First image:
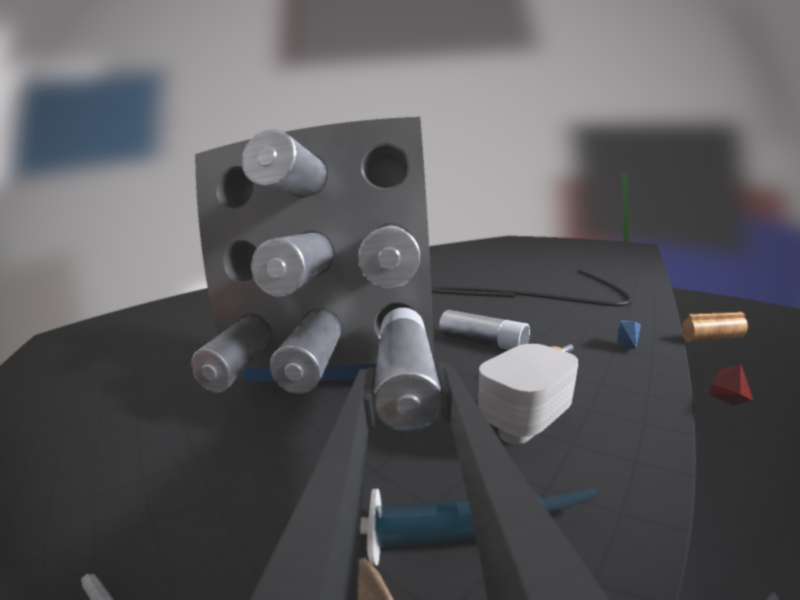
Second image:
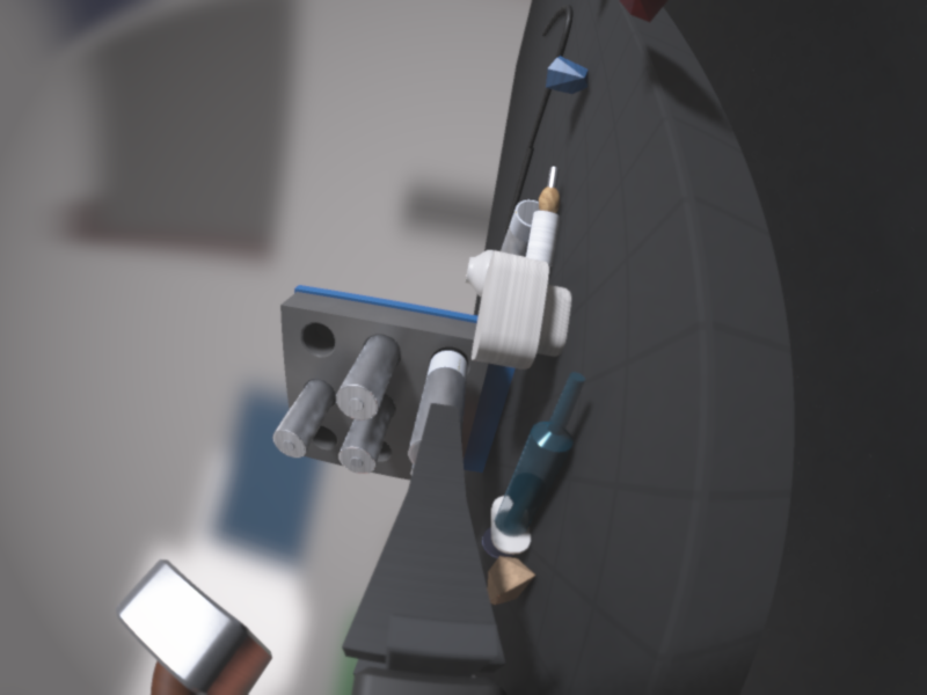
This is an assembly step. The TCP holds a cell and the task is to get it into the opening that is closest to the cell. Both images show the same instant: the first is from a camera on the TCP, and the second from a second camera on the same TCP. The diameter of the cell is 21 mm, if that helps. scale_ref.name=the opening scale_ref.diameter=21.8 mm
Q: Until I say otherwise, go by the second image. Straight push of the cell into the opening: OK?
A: No. Move the cell 2.9 mm further from the camera. Then slide it straight in.
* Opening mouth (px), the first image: (396, 324)
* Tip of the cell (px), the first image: (402, 327)
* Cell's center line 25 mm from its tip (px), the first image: (403, 347)
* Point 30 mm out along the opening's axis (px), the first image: (397, 346)
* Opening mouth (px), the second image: (449, 365)
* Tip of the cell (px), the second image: (448, 367)
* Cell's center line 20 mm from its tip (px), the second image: (445, 387)
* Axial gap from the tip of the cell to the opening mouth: 7.0 mm
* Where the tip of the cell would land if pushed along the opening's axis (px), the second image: (449, 360)
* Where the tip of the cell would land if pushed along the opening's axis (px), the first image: (402, 323)
